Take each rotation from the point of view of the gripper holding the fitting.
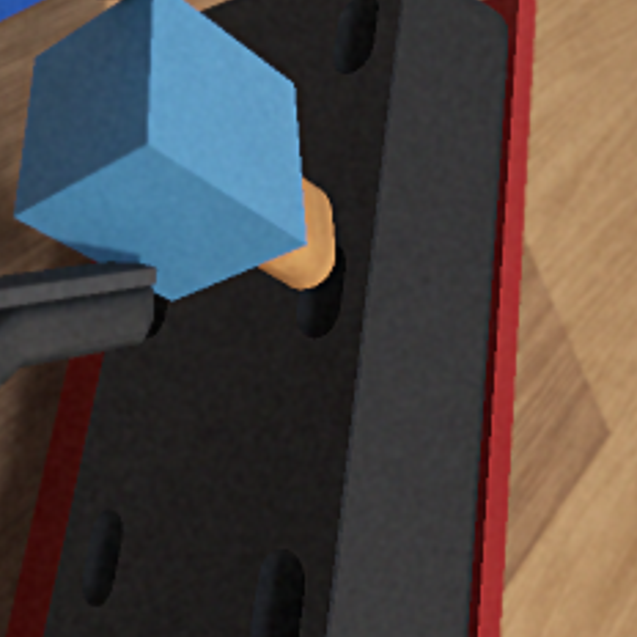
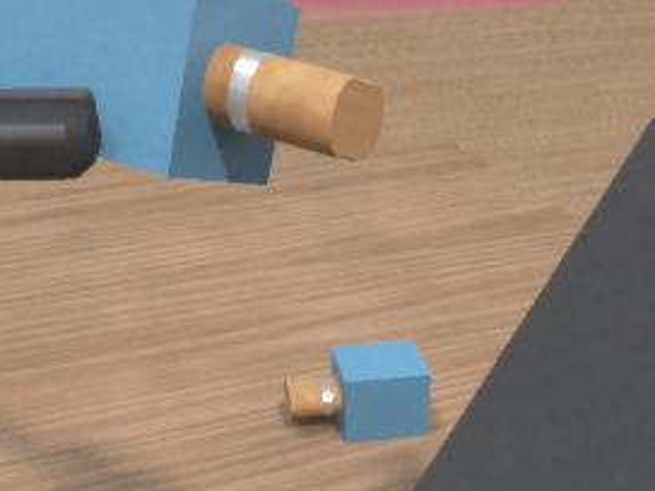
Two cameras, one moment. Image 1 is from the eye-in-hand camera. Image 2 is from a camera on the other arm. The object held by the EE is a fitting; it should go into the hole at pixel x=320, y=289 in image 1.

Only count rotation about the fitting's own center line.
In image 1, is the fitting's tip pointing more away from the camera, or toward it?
Away

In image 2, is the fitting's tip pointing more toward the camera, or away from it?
Toward

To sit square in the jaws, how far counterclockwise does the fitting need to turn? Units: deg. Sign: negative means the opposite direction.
-29.6

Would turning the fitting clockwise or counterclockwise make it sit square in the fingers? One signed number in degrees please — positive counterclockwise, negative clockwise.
-29.6
